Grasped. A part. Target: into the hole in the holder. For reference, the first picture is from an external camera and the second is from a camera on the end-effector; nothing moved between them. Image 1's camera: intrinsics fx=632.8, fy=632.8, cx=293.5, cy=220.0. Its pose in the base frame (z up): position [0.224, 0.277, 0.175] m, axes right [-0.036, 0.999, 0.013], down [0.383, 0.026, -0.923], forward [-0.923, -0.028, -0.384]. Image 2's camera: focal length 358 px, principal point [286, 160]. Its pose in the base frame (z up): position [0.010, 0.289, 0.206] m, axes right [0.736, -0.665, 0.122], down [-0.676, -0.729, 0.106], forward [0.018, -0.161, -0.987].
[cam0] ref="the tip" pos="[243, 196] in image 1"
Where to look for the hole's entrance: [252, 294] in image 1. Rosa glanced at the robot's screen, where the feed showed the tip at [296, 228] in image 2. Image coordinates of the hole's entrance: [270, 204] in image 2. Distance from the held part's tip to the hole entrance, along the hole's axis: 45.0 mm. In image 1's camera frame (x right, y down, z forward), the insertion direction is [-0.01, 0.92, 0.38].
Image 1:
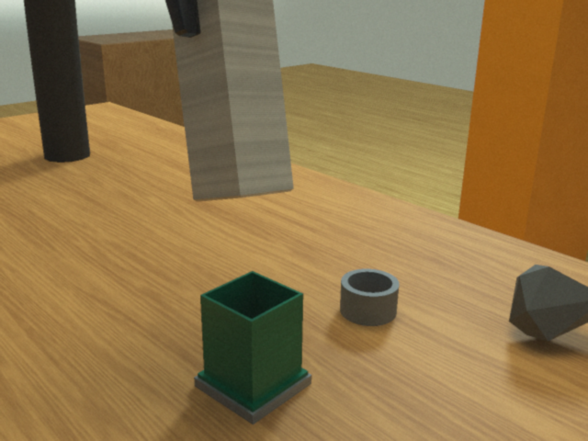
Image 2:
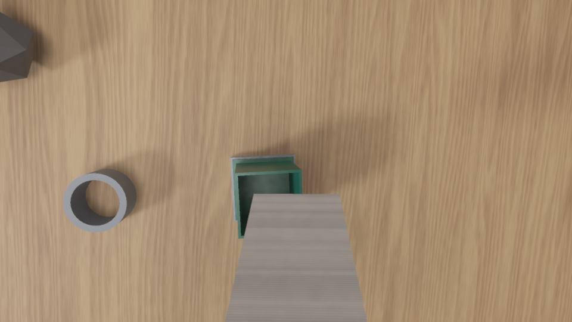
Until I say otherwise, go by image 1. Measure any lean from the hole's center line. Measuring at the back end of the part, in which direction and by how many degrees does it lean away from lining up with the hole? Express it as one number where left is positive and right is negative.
+5.6°
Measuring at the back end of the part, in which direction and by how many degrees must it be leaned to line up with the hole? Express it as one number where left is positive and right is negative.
-5.6°
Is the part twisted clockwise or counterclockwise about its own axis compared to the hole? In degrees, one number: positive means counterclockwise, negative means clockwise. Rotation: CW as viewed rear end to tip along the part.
-0.9
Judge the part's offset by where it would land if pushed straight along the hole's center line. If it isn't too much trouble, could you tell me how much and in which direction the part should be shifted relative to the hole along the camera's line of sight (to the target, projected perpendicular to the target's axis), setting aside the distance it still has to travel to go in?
5 mm away from the camera
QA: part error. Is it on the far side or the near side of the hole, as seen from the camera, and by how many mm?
Near side, 5 mm
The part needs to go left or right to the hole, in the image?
Right
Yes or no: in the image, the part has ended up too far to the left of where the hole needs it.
Yes
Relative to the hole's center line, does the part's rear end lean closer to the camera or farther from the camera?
Farther
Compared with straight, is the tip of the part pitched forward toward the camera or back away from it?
The tip is pitched forward toward the camera.
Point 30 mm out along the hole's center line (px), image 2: [276, 222]
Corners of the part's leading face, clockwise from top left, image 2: [257, 194], [336, 195], [332, 258], [260, 257]
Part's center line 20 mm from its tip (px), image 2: [296, 269]
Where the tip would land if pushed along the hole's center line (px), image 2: [281, 199]
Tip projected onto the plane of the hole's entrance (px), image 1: [245, 300]
